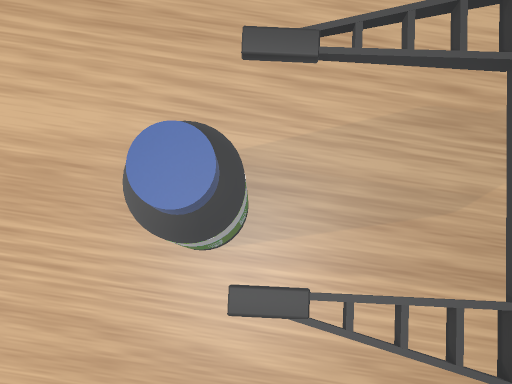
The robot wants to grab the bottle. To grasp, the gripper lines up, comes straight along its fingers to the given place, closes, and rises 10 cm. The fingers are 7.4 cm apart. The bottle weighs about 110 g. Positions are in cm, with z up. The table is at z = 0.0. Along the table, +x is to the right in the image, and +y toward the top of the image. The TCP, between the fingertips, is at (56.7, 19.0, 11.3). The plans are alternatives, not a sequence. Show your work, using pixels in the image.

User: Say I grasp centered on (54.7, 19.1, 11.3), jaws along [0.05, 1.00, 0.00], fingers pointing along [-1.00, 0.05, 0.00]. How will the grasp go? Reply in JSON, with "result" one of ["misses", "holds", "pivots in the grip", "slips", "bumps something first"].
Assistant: Open fingertips: (166, 281) and (180, 54)
Their height above the table: 11.3 cm
Way in: clear.
The fingers overlap it by 1.4 cm from their tips.
Width at the pads: 2.7 cm
Once gripped, the pads press on it head-on.
Weight: about 110 g
Center of mass: (192, 191)
The pads can hold that.
Answer: {"result": "holds"}

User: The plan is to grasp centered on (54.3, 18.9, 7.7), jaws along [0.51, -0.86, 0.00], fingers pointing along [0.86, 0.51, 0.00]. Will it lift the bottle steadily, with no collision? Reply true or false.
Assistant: Open fingertips: (124, 103) and (222, 272)
Their height above the table: 7.7 cm
Way in: clear.
The fingers overlap it by 1.7 cm from their tips.
Width at the pads: 4.2 cm
Once gripped, the pads press on it about 15° from head-on.
Weight: about 110 g
Center of mass: (192, 191)
The pads can hold that.
Answer: true

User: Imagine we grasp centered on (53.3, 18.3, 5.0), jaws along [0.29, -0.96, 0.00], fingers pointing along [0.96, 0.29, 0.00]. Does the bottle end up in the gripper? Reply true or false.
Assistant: Open fingertips: (133, 123) and (182, 294)
Their height above the table: 5.0 cm
Way in: clear.
The fingers overlap it by 0.7 cm from their tips.
They meet a corner or a slope.
That's too steep for friction to hold.
Answer: false
